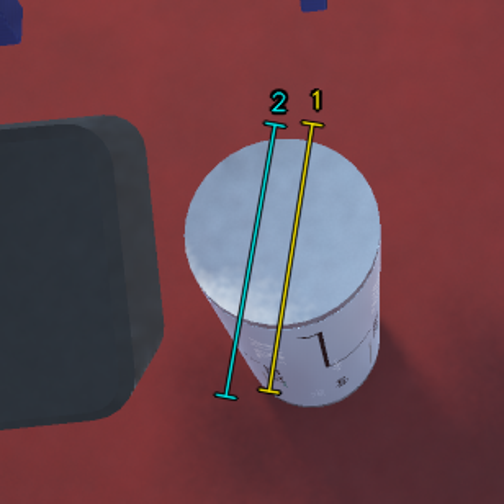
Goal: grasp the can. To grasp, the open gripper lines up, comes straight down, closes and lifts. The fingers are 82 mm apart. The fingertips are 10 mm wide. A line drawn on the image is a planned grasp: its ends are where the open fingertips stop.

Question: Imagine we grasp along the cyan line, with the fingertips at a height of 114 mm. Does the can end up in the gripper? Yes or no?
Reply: Yes
